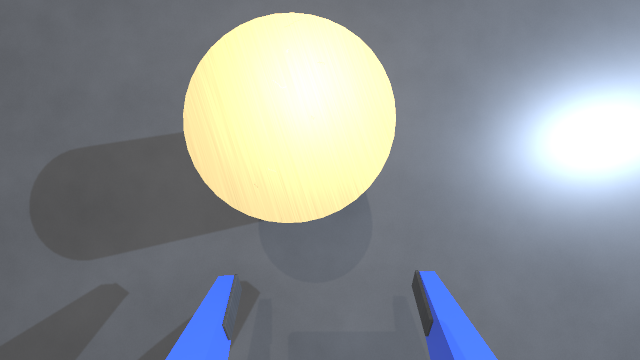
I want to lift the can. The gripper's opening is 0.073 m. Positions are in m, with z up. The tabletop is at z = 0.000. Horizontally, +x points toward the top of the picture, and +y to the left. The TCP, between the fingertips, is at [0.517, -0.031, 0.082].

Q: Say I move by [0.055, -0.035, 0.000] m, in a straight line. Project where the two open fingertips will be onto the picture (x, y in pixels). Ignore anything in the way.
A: [322, 151] and [492, 147]

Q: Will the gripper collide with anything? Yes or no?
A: Yes

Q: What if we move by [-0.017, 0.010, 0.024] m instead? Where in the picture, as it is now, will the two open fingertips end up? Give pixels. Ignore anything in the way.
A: [191, 349] and [403, 345]

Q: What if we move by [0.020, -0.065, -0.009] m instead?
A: [389, 231] and [553, 227]
